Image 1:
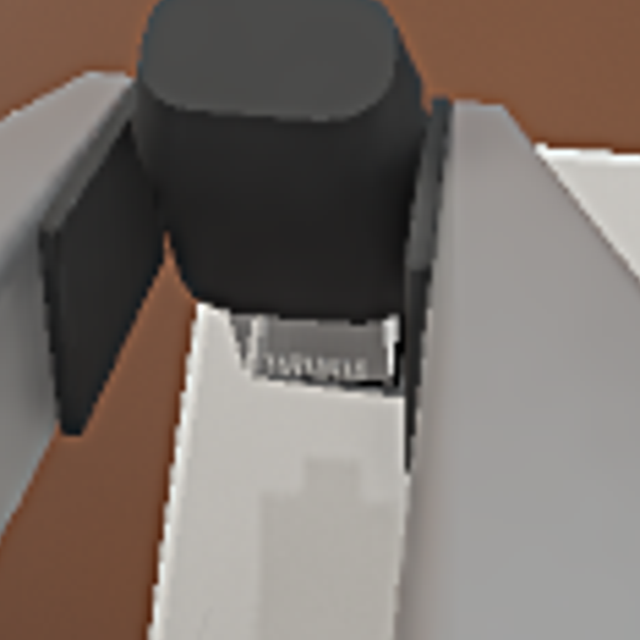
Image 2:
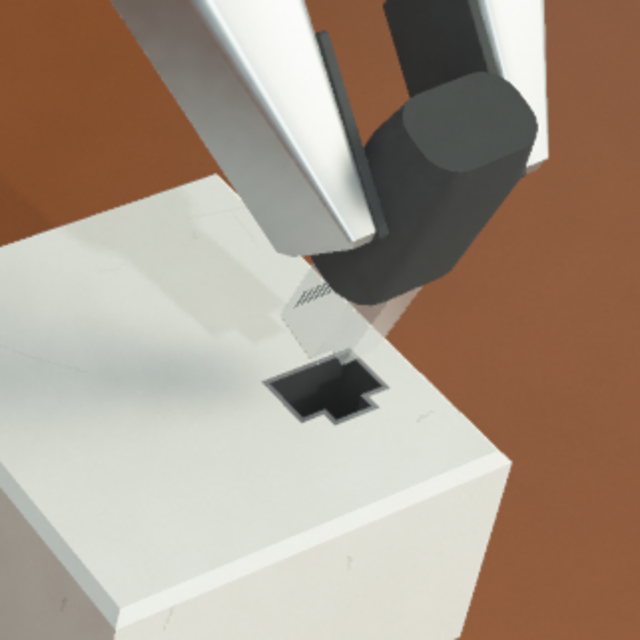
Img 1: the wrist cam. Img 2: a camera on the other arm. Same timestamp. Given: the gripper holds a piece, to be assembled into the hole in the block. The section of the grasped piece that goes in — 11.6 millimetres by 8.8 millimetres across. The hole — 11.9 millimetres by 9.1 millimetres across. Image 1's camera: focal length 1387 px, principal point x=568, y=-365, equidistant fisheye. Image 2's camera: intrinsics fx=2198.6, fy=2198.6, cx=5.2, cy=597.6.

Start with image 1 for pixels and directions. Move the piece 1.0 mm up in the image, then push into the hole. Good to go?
Not yet. Tilt the piece's tail end 20 deg down in the image, pivoting on its tip. Roll it 3 deg clockwise, as seen from its tail end. Then make that move, and push it straight in.
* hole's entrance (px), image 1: x=335, y=342
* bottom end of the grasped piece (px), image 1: x=322, y=342
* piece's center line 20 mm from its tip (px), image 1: x=297, y=215
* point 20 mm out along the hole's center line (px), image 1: x=306, y=312
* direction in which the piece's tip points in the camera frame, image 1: [-0.05, 0.82, 0.57]
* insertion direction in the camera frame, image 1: [-0.05, 0.58, 0.82]
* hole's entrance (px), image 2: x=326, y=385
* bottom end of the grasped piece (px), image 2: x=332, y=321
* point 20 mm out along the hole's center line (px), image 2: x=352, y=254
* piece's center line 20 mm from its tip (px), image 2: x=398, y=225
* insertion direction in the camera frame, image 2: [-0.04, 0.67, 0.74]
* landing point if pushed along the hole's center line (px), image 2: x=320, y=380
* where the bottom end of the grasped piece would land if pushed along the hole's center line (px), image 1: x=334, y=354
